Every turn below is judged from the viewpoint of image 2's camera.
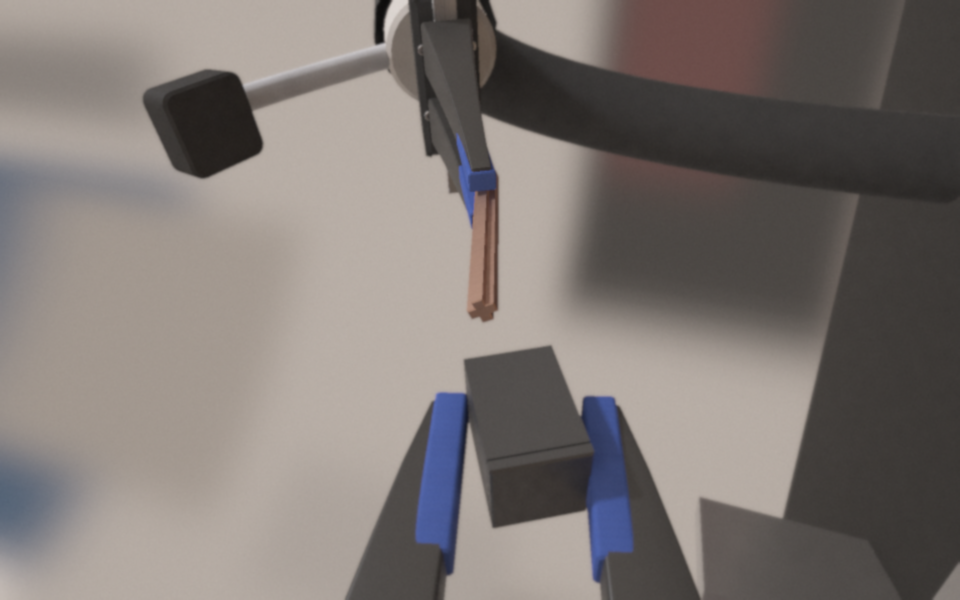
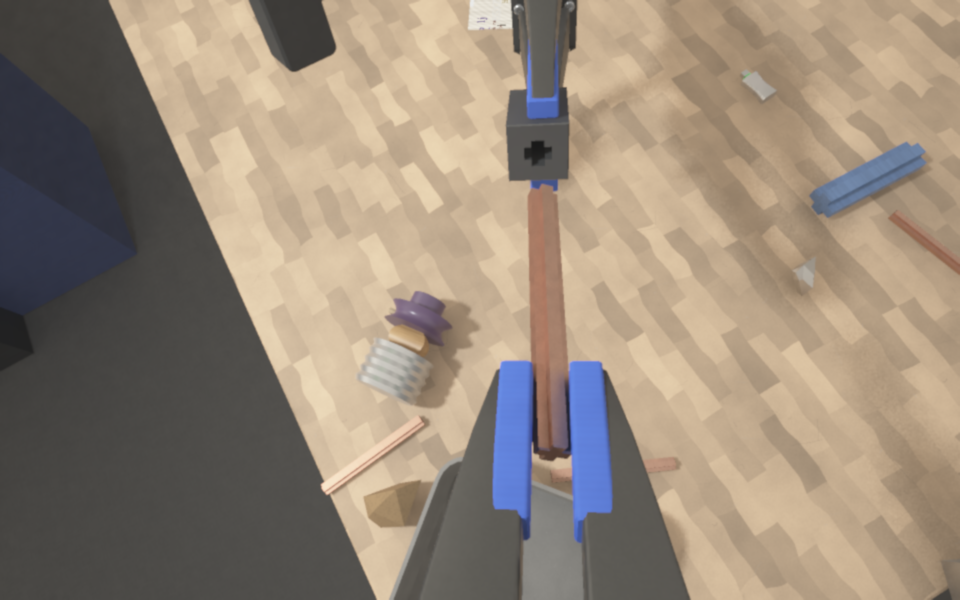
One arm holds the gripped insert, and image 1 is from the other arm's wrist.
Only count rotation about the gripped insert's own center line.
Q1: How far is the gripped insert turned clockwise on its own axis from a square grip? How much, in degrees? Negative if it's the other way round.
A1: 22

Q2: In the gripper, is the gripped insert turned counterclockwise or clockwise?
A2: Clockwise
